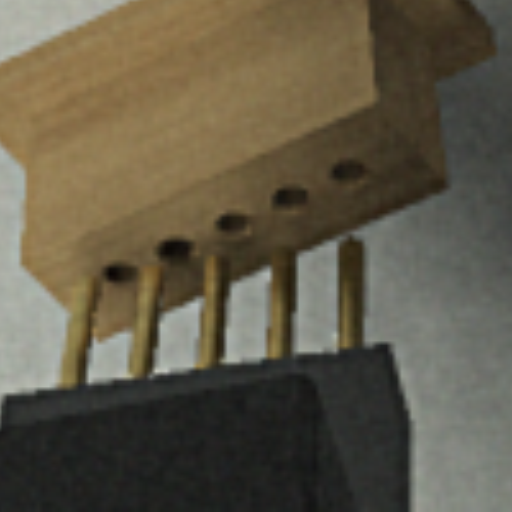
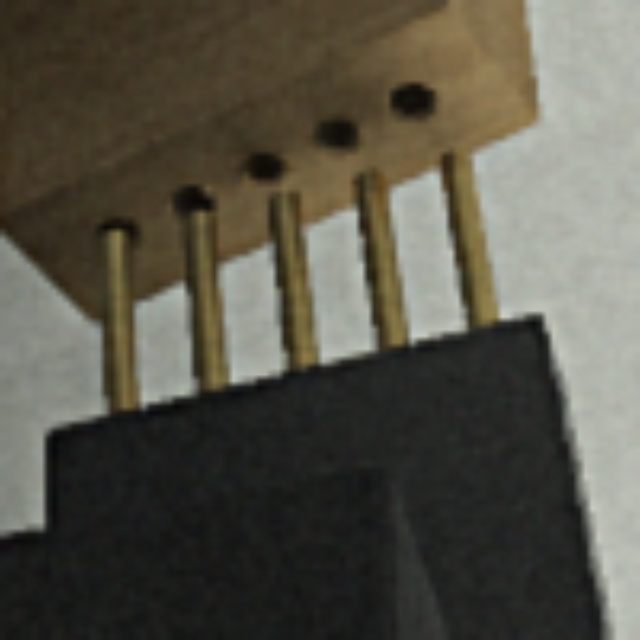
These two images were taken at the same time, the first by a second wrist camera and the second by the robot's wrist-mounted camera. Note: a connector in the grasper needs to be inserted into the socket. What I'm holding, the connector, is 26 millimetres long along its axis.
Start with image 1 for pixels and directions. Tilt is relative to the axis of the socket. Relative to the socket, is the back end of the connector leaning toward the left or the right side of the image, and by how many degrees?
Toward the left side, 5 degrees

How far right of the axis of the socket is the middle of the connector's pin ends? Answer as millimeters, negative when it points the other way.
-1

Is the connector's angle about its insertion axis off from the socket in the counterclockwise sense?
No.

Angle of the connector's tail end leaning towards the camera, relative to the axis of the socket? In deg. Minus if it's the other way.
7

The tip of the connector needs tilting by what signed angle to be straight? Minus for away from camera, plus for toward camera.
+7°
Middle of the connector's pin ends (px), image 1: [218, 266]
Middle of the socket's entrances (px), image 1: [233, 226]
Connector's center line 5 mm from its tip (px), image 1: [208, 377]
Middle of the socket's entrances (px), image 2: [263, 171]
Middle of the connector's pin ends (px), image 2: [284, 201]
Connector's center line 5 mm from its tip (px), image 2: [302, 365]
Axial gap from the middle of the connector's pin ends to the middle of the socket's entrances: 1 mm
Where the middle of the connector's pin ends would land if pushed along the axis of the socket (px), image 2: [283, 161]
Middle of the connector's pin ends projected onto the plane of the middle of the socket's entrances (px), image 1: [217, 233]
